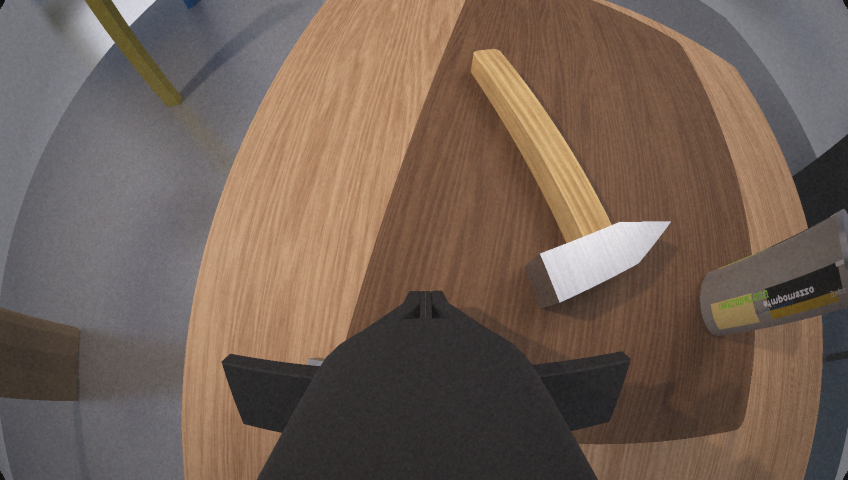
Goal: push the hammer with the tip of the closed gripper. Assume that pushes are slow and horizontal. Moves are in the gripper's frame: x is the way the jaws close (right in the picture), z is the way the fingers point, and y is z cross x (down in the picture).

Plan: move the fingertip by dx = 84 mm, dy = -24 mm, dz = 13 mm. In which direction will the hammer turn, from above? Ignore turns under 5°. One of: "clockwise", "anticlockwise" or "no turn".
no turn
